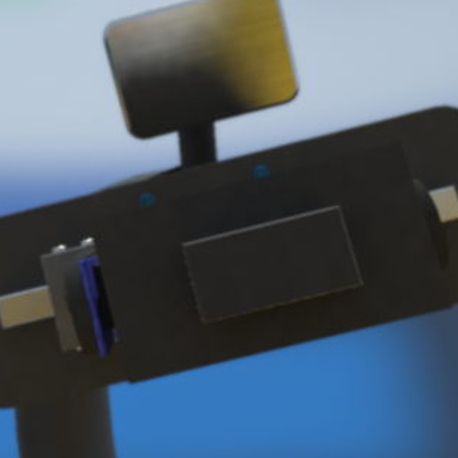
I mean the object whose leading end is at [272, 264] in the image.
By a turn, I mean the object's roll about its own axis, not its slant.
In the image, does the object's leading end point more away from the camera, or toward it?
Toward
